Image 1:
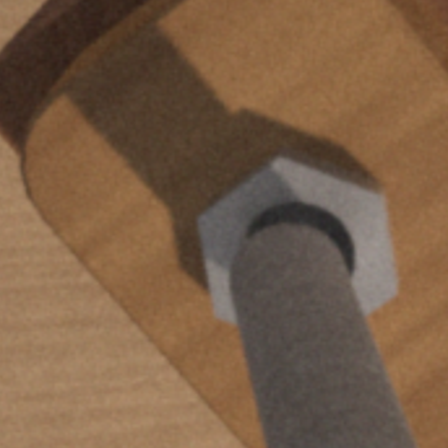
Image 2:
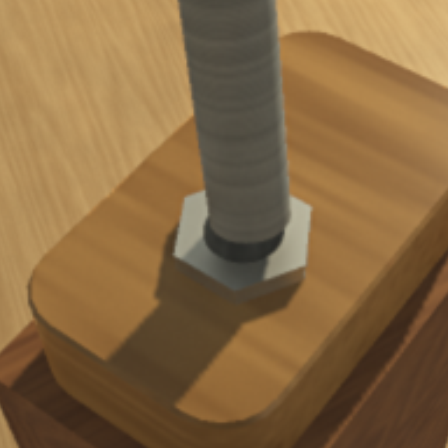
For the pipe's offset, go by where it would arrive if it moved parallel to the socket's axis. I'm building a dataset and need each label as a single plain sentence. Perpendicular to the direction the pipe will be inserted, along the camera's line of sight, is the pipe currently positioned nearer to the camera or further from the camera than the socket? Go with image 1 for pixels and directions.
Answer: It is positioned further from the camera.
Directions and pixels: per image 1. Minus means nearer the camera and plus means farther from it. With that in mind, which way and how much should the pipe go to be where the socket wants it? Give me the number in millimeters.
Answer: -1 mm
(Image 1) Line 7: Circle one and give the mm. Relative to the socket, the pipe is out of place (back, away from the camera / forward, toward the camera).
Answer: Back, away from the camera, 1 mm
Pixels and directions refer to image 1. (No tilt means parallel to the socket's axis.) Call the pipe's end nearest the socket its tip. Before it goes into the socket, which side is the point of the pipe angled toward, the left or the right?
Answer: It's angled toward the left.
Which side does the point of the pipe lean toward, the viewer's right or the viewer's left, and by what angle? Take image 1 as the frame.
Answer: The viewer's left, 11°
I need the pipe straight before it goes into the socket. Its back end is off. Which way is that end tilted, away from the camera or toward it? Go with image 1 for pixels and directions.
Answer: Toward the camera.
